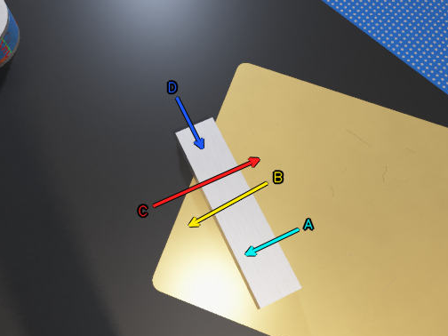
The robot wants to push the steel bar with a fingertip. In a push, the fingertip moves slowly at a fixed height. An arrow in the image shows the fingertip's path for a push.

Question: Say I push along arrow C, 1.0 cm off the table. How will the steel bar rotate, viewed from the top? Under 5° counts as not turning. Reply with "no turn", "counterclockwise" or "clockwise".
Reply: clockwise
